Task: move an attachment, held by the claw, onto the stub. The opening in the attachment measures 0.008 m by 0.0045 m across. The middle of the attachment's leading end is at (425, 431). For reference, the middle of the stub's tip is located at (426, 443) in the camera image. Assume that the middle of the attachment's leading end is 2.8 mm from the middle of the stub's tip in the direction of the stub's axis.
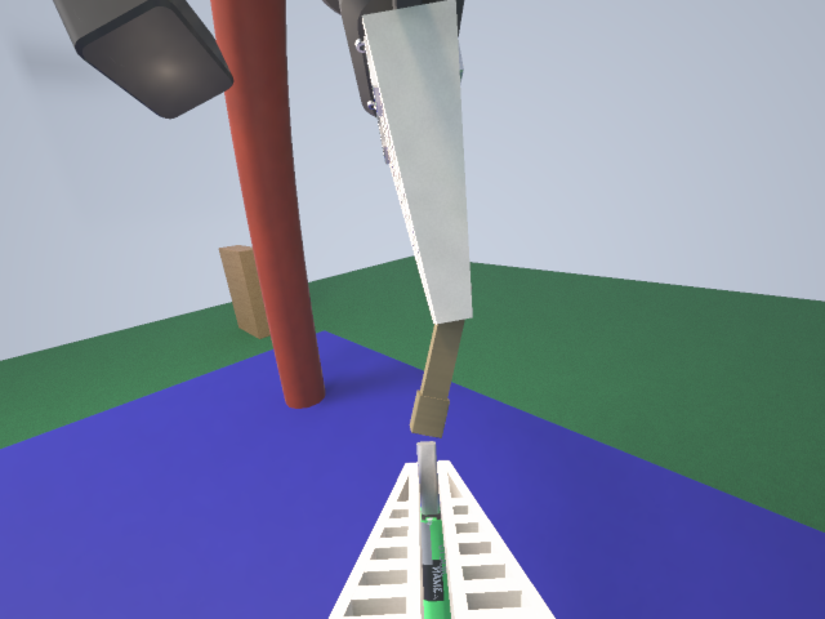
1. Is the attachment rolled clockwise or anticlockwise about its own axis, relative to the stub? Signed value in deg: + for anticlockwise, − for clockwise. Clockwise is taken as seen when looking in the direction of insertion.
6
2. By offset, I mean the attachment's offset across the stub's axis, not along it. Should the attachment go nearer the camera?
Yes
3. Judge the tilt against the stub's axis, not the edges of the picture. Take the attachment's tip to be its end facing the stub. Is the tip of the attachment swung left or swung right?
It's swung left.
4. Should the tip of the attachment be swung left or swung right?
It should be swung right.
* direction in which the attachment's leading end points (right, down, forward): [-0.21, 0.98, 0.01]
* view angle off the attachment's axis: 73°
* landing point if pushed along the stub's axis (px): (425, 439)
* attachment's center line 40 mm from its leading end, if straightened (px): (418, 331)
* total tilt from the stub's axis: 16°
